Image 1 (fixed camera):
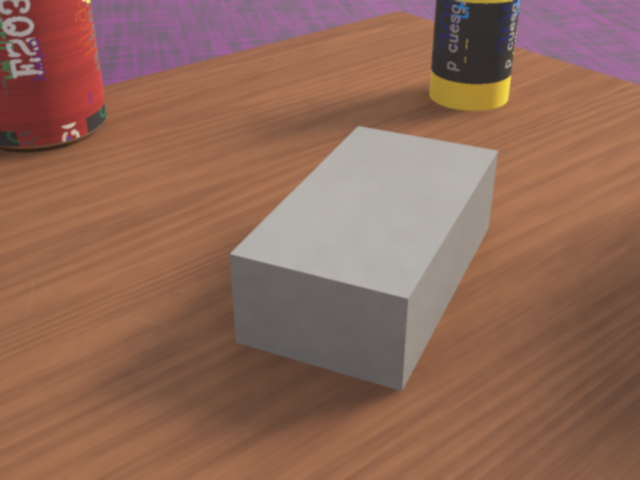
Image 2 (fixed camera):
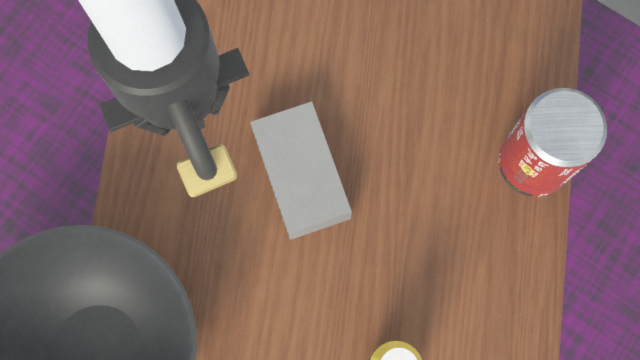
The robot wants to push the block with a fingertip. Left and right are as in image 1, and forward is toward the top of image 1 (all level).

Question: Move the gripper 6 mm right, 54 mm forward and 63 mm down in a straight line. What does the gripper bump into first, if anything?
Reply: Nothing
